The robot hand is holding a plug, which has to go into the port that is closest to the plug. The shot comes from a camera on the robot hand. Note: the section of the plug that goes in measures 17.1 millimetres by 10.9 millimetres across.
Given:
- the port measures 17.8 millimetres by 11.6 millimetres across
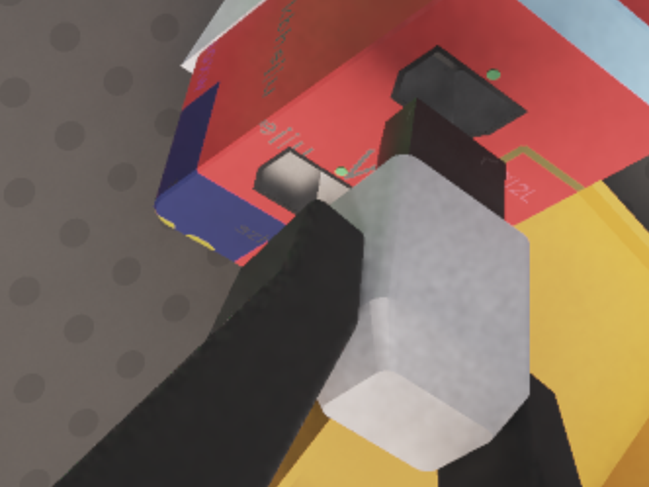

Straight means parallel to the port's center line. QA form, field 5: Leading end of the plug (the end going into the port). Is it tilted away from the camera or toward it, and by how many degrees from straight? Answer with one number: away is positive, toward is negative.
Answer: 6°
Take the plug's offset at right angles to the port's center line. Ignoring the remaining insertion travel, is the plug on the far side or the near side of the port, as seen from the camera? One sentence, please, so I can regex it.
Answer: It is on the near side.
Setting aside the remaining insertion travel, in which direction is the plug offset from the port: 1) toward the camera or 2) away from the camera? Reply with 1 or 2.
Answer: 1
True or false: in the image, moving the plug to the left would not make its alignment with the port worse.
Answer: False
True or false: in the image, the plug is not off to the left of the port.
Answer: False
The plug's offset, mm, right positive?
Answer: -2 mm
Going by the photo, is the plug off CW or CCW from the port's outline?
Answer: It's off 3° CCW.
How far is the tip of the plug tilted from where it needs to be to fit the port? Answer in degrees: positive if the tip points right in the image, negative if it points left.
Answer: +2°
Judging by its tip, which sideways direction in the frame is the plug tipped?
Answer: Right
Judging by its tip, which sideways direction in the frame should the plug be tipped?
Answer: Left
